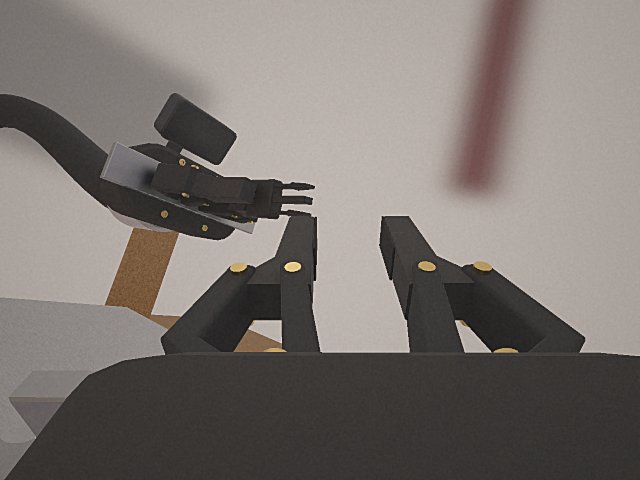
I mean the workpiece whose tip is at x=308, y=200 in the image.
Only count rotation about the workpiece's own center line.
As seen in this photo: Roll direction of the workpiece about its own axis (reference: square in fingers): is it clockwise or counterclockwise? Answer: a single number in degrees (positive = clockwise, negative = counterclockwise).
-11.5
